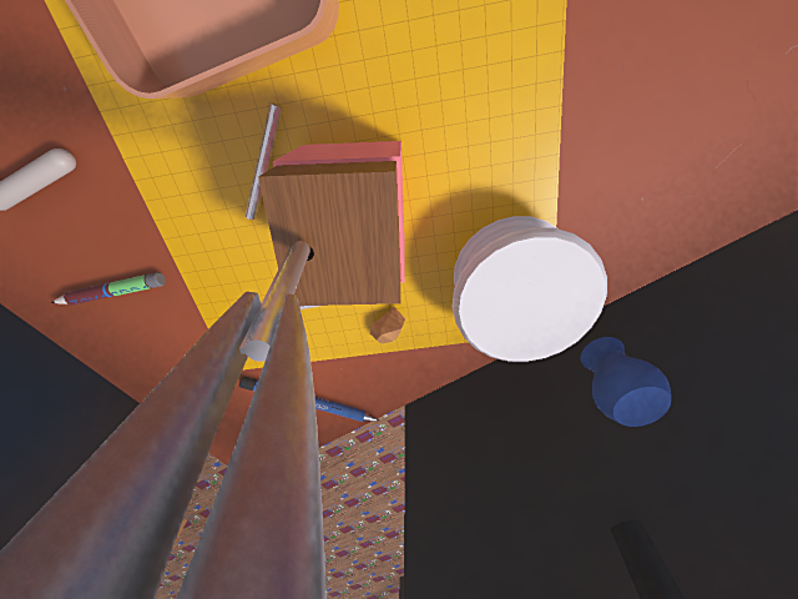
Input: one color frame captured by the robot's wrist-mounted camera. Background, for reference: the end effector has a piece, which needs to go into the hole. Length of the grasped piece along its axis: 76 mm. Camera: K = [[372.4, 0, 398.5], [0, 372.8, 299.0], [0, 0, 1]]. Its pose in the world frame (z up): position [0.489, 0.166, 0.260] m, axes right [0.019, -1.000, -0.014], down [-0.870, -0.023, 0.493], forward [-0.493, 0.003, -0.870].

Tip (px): (301, 248)
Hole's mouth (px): (305, 252)
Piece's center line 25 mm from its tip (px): (291, 273)
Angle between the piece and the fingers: 13 degrees
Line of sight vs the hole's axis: 27 degrees
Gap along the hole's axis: 5 mm
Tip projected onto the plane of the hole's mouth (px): (303, 245)
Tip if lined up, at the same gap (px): (303, 256)
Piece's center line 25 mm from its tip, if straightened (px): (286, 271)

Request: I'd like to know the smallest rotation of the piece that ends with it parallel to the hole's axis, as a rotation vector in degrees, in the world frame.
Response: [-4, 1, 0]

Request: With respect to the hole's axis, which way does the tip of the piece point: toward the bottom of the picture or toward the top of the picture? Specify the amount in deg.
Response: 1 degree up

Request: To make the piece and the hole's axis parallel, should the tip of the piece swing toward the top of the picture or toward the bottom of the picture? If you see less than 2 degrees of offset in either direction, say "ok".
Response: ok

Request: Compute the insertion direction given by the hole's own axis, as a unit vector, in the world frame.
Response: [0.00, 0.00, -1.00]

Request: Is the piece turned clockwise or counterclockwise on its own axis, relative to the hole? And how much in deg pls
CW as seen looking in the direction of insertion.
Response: 6 degrees clockwise

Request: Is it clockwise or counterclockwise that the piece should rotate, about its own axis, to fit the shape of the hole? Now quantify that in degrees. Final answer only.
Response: 6 degrees counterclockwise

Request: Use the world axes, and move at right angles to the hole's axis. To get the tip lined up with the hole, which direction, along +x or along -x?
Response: -x

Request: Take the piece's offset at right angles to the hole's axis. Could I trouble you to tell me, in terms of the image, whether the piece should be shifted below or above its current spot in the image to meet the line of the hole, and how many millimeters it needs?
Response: Below, 4 mm

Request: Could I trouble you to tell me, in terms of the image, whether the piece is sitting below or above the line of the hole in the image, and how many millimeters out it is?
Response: Above, 4 mm

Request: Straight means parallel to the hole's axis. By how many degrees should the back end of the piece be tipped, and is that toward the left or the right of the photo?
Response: 4°, toward the left.

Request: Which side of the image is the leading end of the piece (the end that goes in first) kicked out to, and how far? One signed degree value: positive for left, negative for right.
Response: 4°
